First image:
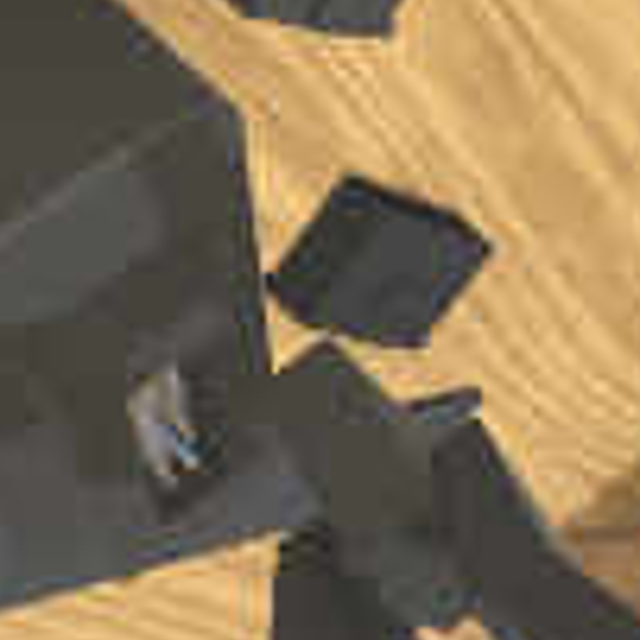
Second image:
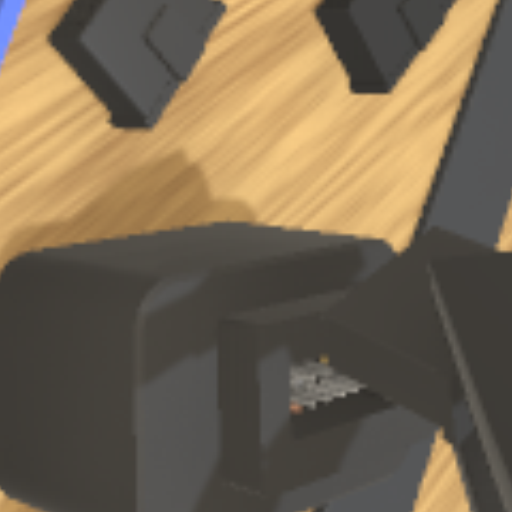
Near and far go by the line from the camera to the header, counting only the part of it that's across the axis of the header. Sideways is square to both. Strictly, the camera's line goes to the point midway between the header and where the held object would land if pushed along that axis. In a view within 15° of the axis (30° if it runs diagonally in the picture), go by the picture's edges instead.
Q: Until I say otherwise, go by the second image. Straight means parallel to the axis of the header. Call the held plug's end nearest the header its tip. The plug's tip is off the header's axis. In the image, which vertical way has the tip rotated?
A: Up

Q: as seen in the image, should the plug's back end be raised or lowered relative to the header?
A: it should be raised.

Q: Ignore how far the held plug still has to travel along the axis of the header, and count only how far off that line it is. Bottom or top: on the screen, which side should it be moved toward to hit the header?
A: bottom

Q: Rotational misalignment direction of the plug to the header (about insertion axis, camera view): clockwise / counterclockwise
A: counterclockwise

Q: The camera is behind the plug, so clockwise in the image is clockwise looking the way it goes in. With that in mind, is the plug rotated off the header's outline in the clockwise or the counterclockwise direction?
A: It's rotated off in the counterclockwise direction.

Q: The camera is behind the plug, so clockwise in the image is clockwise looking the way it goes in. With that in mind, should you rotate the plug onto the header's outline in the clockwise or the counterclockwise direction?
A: Rotate it in the clockwise direction.
